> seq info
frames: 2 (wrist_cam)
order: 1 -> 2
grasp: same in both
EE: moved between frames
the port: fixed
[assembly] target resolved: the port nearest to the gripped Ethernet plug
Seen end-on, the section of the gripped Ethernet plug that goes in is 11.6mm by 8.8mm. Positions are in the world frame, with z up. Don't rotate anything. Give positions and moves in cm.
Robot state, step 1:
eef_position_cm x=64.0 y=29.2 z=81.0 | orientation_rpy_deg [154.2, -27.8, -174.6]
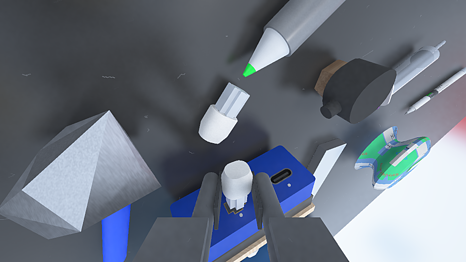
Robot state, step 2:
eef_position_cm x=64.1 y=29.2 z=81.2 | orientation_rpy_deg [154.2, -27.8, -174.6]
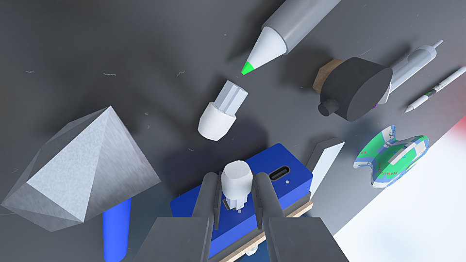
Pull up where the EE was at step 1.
x=64.0 y=29.2 z=81.0

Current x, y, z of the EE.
x=64.1 y=29.2 z=81.2
